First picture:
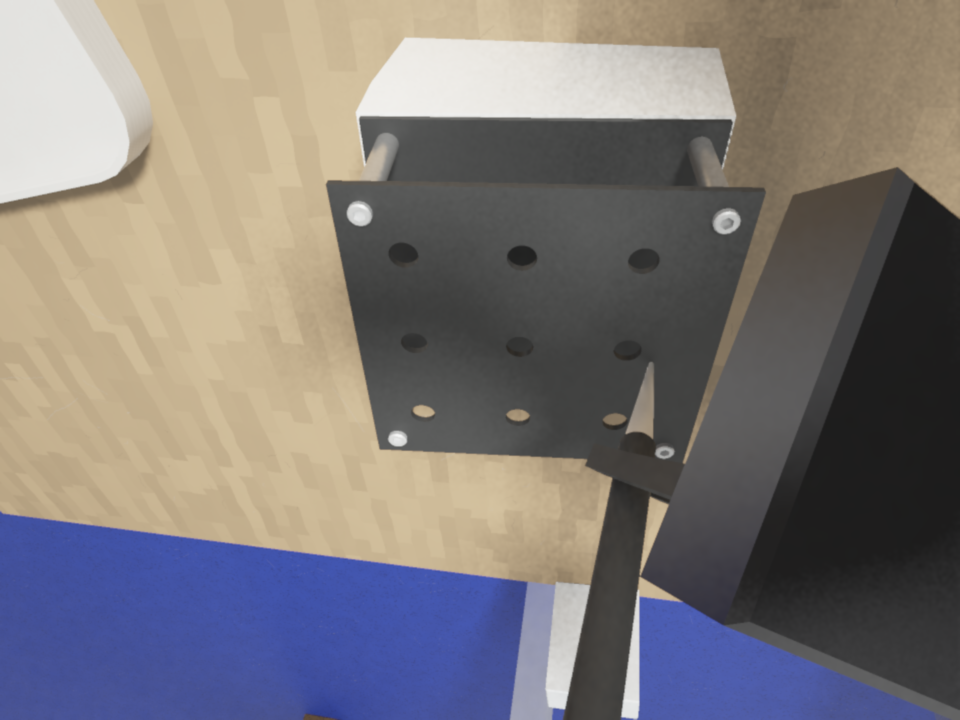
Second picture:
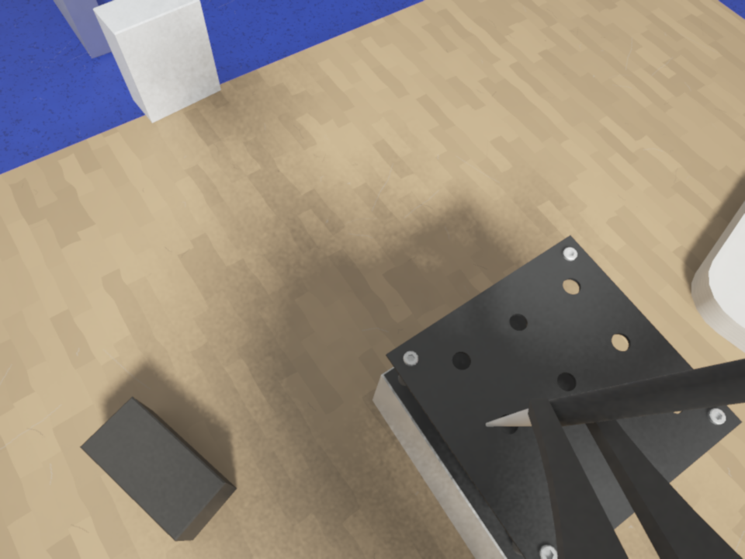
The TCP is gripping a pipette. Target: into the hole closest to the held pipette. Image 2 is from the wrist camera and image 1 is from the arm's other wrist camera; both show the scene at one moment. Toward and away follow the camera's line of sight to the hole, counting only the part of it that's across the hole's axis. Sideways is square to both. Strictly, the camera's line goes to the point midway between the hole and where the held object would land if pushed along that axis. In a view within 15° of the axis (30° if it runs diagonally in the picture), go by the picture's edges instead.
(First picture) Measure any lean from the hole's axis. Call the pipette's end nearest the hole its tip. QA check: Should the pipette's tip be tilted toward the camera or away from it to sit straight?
The tip should be tilted 14° toward the camera.
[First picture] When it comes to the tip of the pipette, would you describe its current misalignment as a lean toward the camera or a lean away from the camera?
Away
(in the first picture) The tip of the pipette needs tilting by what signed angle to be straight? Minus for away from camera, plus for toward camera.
+14°
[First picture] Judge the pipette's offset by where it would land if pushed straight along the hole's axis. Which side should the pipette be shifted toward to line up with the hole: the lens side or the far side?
the lens side
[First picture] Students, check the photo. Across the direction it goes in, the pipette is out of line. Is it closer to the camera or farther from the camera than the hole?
Farther
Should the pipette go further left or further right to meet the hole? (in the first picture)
left
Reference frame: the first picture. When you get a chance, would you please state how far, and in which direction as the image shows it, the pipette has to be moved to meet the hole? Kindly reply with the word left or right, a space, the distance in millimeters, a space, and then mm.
left 4 mm
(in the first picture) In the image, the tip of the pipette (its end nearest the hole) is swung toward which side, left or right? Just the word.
right
